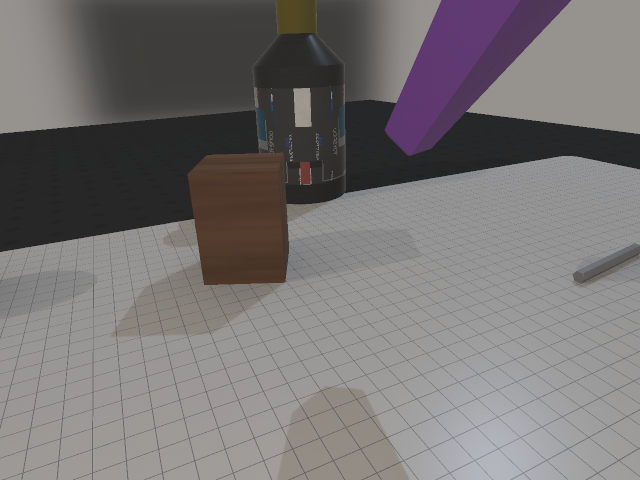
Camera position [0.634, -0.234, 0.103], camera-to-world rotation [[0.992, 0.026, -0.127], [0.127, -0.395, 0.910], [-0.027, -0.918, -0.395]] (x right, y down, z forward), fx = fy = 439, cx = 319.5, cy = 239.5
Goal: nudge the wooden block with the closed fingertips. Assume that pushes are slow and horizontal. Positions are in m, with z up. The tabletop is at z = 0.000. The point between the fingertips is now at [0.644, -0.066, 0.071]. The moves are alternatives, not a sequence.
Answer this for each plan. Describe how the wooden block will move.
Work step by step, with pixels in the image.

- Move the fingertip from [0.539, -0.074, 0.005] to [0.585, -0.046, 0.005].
Center of mass: [245, 216]
Path: [161, 295] to [274, 270]
Looking along the push, its line passes 0.020 m right of the center of mass.
Pushing on the right turns it counterclockwise.
Answer: It slides, and turns counterclockwise by about 15° (seen from above).

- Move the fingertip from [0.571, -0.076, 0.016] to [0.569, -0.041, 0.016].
Center of mass: [245, 216]
Path: [225, 278] to [243, 245]
The line of the push goes through the center of mass.
That leaves almost no lever to turn it.
Answer: It slides along with almost no turn.
